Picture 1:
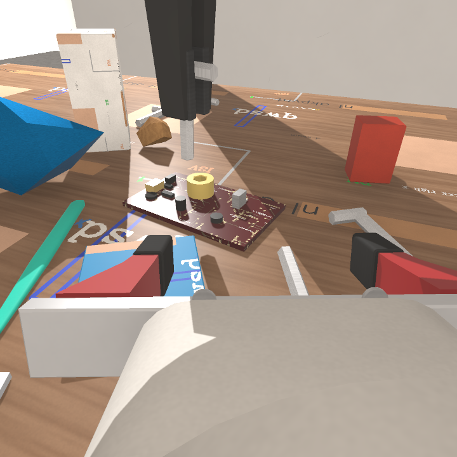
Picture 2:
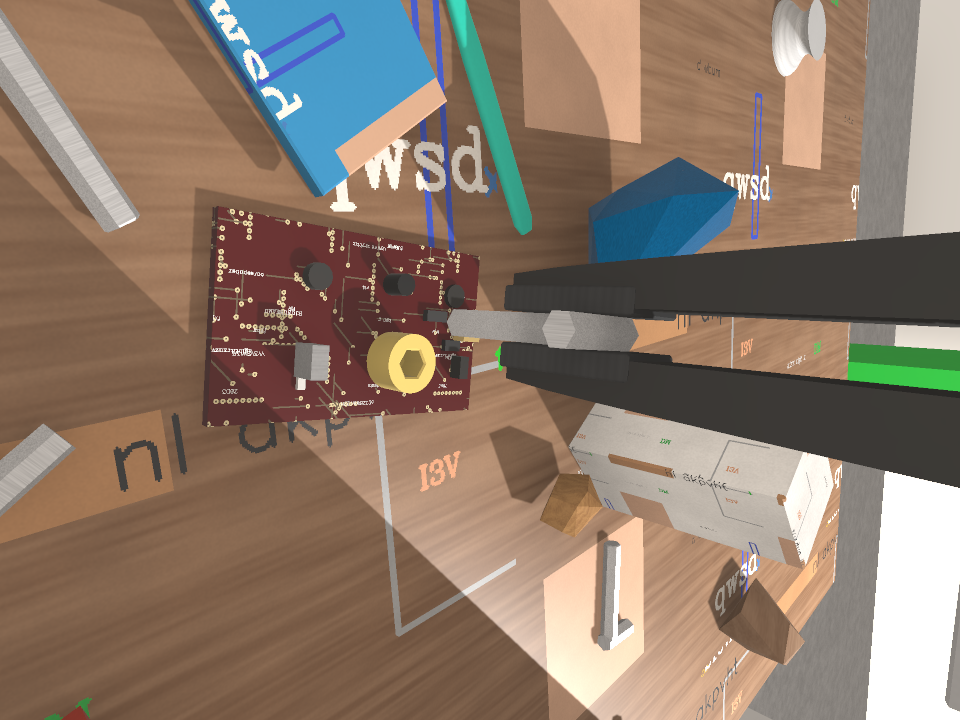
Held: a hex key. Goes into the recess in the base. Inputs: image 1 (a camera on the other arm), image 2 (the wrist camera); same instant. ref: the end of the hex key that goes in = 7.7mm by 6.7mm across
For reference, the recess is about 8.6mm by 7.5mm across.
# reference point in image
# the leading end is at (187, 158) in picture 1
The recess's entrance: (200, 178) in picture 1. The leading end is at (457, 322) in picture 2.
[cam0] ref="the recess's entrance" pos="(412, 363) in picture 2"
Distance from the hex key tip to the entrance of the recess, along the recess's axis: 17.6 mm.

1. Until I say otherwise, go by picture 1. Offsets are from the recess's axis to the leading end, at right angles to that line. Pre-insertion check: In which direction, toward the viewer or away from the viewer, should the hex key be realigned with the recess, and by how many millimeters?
Away from the viewer, 10.2 mm

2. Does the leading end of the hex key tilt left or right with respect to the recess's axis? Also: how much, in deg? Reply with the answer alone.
Left, 2 degrees

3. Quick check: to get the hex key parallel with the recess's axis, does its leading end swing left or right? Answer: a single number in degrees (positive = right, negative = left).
2

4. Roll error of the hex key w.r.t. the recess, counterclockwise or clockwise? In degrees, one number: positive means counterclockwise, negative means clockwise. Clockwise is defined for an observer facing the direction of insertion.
0
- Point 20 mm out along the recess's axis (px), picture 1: (199, 147)
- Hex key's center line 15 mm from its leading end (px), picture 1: (187, 132)
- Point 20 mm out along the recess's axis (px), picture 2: (462, 371)
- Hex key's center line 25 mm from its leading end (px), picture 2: (529, 327)
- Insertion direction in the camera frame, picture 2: [-0.71, -0.09, 0.70]
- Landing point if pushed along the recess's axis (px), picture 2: (414, 319)
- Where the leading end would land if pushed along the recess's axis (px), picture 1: (189, 186)

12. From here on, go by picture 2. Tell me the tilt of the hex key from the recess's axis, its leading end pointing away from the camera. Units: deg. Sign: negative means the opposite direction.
2

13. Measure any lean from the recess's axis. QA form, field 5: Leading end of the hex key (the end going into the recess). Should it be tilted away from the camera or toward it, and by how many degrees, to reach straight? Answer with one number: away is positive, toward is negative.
-2°
